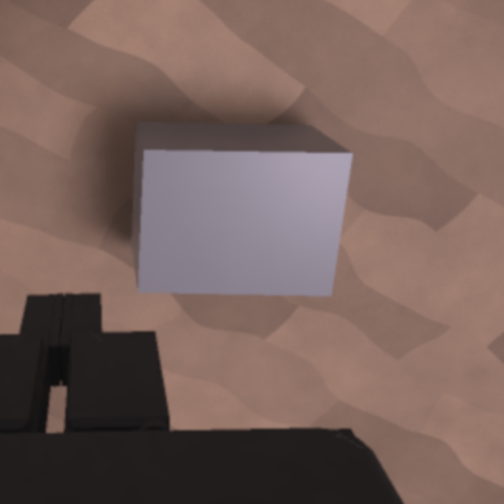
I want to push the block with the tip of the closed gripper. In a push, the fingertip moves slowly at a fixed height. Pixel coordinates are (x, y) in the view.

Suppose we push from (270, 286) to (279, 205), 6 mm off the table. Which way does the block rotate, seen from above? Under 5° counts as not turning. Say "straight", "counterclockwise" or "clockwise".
counterclockwise
